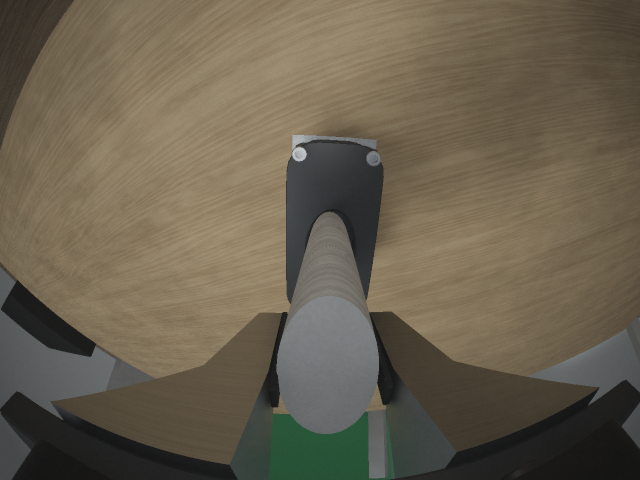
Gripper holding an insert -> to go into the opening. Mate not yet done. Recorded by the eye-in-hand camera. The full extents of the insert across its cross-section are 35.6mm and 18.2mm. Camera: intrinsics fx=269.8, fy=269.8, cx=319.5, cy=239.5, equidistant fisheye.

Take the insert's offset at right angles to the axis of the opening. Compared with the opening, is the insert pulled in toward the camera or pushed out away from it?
Pulled in
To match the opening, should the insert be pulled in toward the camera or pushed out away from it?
Pushed out
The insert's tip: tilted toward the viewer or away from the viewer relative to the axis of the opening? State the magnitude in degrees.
Away, 8 deg
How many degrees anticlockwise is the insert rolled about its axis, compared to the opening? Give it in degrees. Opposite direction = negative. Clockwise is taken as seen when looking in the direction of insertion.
2
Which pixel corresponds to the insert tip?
[328, 251]
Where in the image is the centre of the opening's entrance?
[330, 251]
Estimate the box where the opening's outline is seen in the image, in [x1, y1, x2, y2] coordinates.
[306, 211, 354, 287]
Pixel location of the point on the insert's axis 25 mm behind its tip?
[328, 272]
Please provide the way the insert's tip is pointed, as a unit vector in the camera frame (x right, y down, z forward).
[0.03, -0.26, 0.97]
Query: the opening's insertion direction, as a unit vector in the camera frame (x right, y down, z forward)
[0.02, -0.39, 0.92]
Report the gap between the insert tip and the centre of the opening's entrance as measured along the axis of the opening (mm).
5.0 mm
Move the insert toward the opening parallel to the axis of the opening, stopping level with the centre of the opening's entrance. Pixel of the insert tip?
[328, 246]
